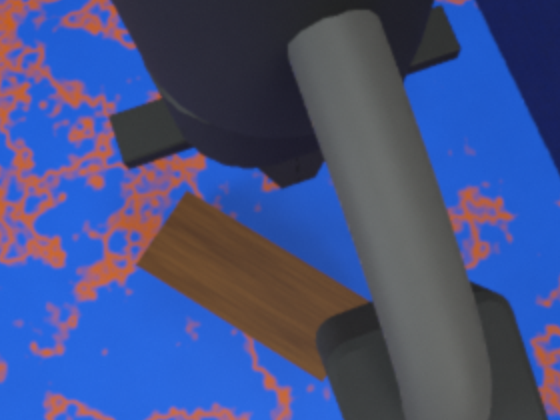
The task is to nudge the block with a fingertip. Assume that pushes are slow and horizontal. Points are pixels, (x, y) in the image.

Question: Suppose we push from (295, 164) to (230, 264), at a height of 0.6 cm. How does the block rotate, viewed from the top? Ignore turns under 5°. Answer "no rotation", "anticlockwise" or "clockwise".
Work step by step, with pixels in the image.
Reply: In the image, it goes mostly down.
The center of mass is at (255, 287).
The push's line passes left of the center of mass.
Pushing down, left of the center of mass, turns it counterclockwise.
Answer: anticlockwise
